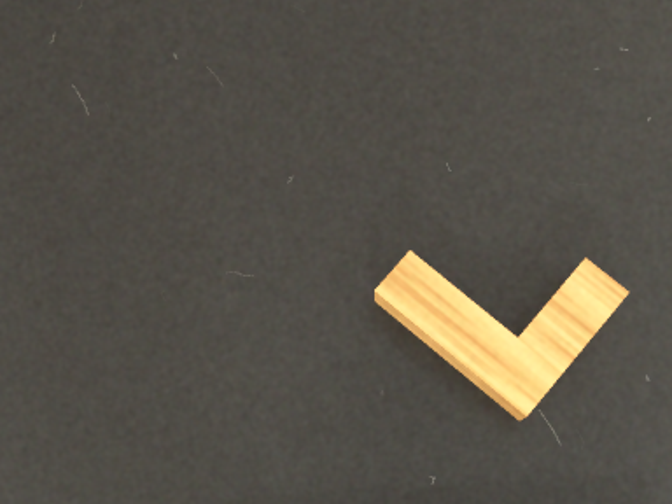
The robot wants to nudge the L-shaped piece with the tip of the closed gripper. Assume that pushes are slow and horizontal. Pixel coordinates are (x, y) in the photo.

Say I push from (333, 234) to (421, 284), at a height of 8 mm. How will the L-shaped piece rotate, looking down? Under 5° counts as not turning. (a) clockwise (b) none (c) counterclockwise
b
